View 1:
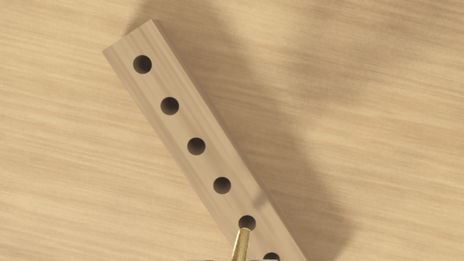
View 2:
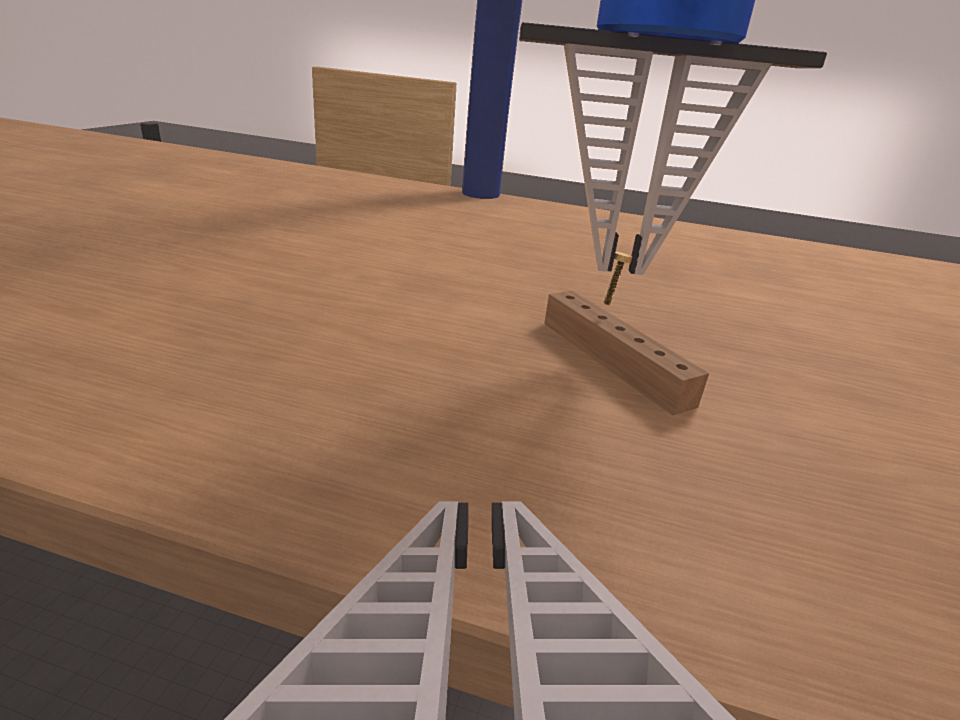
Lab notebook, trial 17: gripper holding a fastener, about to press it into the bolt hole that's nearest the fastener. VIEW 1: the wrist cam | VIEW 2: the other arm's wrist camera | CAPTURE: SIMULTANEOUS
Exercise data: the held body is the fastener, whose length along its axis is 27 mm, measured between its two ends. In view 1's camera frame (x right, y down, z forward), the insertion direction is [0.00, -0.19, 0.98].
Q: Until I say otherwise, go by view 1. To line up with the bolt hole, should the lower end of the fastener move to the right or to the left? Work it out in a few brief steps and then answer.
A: Leading end at [245, 233], bolt hole at [247, 223]
Gap along the axis ≈ 7.6 mm
Pushed straight in, it lands at [244, 223]
Its miss has a component of 2.6 px to the left
Scale that way ≈ 3.35 px/mm
Offset = 2.6 / 3.35 = 0.8 mm
Answer: right
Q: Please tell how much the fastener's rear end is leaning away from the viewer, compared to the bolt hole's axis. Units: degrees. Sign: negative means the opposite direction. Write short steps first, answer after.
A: Leading end at [245, 233]
10 mm back along its center line: [240, 252]
If it were straight, that would be at [246, 247]
The difference has a component of 4.4 px away from the viewer
At about 3.53 px/mm, that's 4.4 / 3.53 = 1.2 mm
Its rear end leans asin(1.2 / 10) = 7° that way, so its leading end points toward the viewer
Answer: 7
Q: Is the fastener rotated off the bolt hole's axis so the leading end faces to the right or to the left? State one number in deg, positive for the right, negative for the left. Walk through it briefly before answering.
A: Leading end at [245, 233]
10 mm back along its center line: [240, 252]
If it were straight, that would be at [246, 247]
The difference has a component of 6.1 px to the left
At about 3.76 px/mm, that's 6.1 / 3.76 = 1.6 mm
Its rear end leans asin(1.6 / 10) = 9° that way, so its leading end points to the right
Answer: 9
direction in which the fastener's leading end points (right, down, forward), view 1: [0.15, -0.32, 0.94]
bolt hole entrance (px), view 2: [602, 317]
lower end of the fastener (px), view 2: [606, 304]
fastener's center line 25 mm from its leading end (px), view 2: [622, 257]
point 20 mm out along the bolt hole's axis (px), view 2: [609, 281]
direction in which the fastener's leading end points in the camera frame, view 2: [-0.24, 0.90, 0.35]
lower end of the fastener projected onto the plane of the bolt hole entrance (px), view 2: [603, 317]
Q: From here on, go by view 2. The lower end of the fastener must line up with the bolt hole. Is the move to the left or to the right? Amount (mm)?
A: left, 0.7 mm
